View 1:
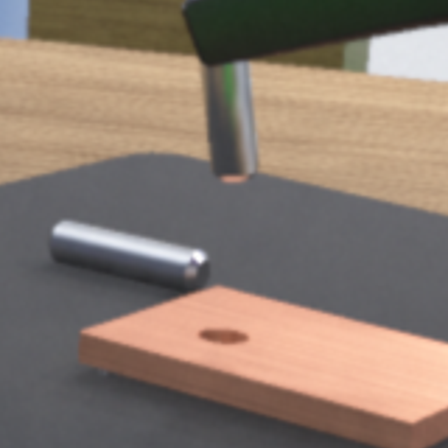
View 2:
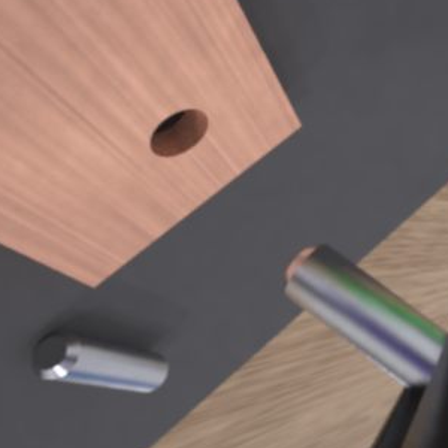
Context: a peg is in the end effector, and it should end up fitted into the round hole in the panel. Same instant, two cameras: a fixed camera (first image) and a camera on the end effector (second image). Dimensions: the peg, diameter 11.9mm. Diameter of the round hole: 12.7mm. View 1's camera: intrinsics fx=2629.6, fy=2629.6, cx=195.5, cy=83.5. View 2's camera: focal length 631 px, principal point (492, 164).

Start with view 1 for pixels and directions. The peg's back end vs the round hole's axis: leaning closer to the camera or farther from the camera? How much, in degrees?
5° closer

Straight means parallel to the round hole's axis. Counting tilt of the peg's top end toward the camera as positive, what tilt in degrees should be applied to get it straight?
-5°

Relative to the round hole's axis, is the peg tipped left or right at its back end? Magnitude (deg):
10° left

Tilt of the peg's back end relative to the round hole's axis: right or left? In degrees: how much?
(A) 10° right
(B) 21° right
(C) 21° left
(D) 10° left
D

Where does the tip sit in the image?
(236, 176)

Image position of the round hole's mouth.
(223, 336)

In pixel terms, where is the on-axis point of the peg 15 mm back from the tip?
(230, 117)

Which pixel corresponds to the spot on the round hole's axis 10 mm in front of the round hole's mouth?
(226, 296)

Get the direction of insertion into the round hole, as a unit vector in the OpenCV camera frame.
[-0.07, 0.98, 0.19]

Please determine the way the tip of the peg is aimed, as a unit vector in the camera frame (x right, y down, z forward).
[0.10, 0.95, 0.28]

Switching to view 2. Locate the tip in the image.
(299, 263)

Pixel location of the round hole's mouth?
(180, 133)

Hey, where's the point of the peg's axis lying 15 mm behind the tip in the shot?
(362, 310)

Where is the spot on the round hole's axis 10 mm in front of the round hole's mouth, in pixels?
(208, 163)

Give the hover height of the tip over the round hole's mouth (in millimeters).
40

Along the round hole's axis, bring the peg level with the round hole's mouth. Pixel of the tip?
(179, 133)

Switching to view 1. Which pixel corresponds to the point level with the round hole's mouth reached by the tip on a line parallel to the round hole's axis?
(224, 336)
